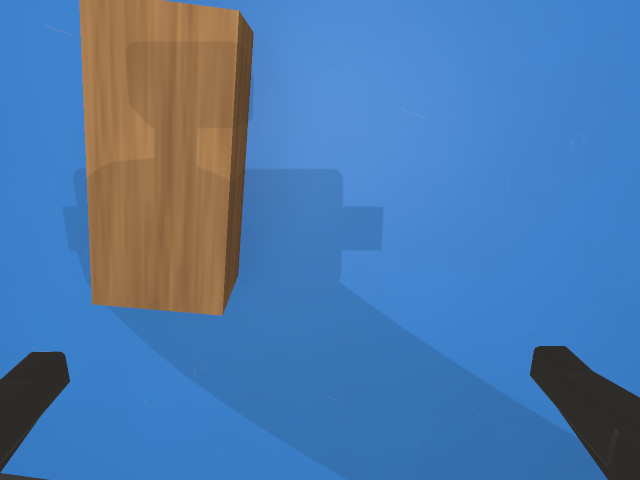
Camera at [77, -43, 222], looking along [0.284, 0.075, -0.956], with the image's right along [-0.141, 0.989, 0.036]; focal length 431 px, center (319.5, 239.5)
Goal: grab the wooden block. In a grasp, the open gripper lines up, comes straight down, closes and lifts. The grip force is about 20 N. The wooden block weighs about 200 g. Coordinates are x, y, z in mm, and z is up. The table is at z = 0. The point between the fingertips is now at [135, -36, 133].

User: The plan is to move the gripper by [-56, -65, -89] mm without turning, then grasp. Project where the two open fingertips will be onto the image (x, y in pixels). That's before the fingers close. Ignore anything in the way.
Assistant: [9, 88] and [296, 91]

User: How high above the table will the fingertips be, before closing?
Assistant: 44 mm

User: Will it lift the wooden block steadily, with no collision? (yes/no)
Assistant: yes

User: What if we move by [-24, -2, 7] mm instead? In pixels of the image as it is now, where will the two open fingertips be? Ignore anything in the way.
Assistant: [37, 281] and [573, 278]

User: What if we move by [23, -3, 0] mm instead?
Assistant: [60, 446] and [496, 438]

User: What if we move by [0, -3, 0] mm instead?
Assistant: [54, 365] and [517, 359]

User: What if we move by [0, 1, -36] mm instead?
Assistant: [130, 301] and [476, 299]

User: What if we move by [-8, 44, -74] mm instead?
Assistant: [280, 253] and [548, 252]
